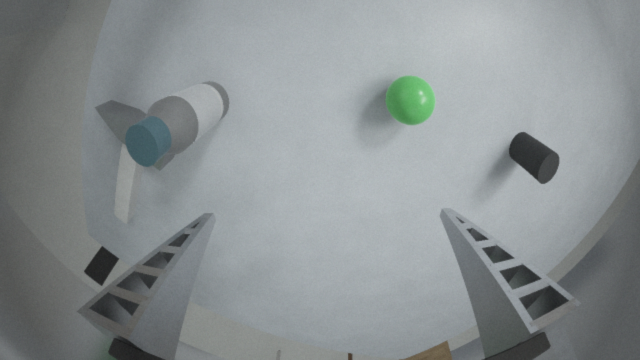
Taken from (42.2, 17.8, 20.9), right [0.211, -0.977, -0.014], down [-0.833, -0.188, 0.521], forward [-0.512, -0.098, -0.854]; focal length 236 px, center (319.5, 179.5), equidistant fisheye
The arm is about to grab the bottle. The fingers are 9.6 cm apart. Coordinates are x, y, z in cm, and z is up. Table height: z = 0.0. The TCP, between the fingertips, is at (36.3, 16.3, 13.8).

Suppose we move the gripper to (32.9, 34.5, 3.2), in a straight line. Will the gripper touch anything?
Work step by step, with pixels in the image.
Path of the gripper's tip: (327, 217) to (137, 133)
Height above the table: 13.8 cm to 3.2 cm
After 16.3 cm, a finger hits the bottle at (190, 138).
Answer: Yes
